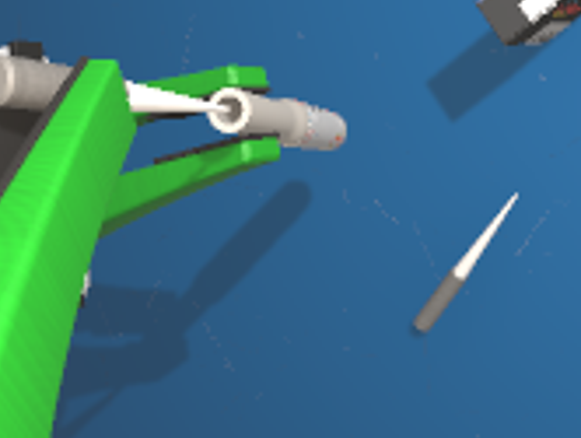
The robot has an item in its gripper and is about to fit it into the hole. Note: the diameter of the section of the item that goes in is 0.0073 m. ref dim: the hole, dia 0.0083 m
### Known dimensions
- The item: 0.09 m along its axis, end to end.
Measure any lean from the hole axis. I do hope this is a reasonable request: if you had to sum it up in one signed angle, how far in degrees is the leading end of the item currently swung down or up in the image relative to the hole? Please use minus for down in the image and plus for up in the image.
+2.6°
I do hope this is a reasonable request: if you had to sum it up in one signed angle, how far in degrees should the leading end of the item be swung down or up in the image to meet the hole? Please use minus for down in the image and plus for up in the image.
-2.6°
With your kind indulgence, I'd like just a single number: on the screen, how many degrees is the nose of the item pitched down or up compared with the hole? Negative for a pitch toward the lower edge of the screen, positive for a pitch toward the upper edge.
+2.6°
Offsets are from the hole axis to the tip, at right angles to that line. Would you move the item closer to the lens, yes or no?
No
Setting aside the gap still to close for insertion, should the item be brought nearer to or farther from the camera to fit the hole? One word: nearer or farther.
farther
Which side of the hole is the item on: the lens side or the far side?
the lens side
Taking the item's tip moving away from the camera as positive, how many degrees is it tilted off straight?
-10.3°
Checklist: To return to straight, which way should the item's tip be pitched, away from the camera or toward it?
The tip should be pitched 10.3° away from the camera.
